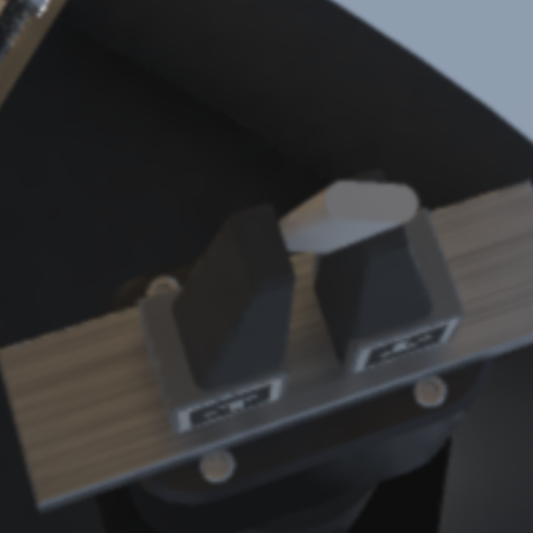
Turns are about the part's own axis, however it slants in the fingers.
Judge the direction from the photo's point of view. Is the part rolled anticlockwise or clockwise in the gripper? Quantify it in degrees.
clockwise, 21 degrees
